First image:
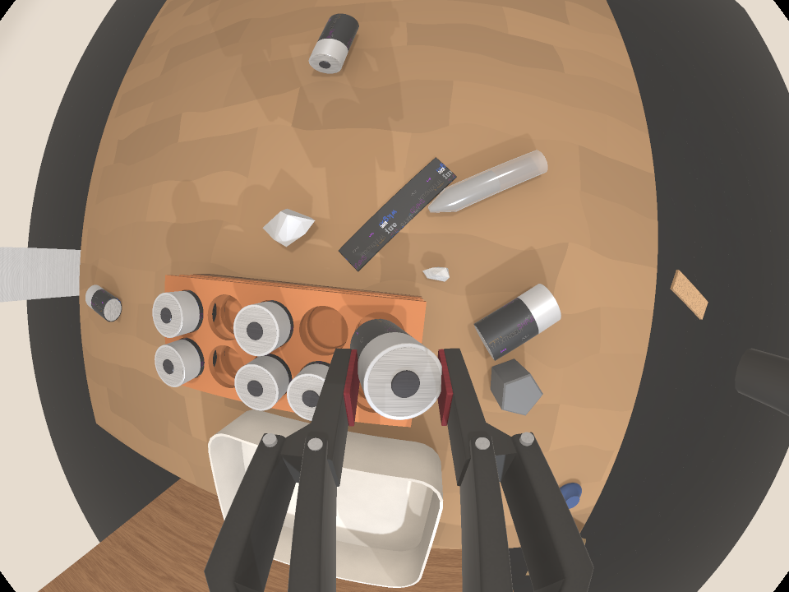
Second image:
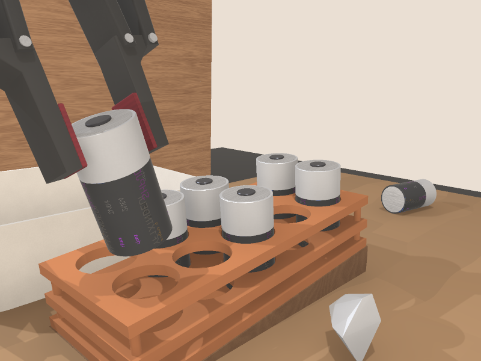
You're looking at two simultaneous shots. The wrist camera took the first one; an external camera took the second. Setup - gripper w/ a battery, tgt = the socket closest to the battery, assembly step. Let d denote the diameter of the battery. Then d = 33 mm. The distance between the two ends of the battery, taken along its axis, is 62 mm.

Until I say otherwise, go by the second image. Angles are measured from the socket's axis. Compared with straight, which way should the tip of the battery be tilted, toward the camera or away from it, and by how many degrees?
Toward the camera, 7°

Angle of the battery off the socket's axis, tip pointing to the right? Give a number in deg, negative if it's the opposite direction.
11

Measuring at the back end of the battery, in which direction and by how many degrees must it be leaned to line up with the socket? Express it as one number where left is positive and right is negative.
-11°

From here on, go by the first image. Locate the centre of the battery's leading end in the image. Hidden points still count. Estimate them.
(378, 346)

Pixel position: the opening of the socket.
(379, 337)

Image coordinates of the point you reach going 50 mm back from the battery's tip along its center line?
(398, 374)

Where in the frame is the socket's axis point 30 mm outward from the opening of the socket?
(377, 348)

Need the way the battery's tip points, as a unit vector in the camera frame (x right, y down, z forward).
[-0.23, -0.08, 0.97]

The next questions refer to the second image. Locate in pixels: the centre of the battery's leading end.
(140, 236)

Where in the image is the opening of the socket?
(146, 280)

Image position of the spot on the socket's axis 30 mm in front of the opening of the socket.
(139, 226)

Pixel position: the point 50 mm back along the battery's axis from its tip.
(107, 145)

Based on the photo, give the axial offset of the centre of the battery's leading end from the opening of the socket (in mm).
25.0 mm

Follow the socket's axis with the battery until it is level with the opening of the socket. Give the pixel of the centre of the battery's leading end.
(145, 280)

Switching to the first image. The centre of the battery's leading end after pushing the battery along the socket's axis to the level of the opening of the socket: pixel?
(380, 337)
